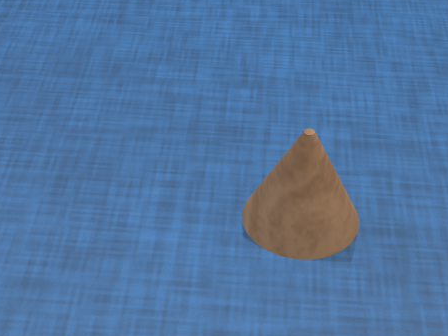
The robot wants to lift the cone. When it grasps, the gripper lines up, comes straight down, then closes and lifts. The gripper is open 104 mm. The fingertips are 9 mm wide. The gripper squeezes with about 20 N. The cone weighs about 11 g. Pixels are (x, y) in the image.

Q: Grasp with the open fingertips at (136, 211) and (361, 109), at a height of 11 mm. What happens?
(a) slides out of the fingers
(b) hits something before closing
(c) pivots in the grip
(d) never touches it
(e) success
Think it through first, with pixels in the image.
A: Way in: clear.
Between the pads: nothing. They close 6 mm to the side of it.
Answer: d
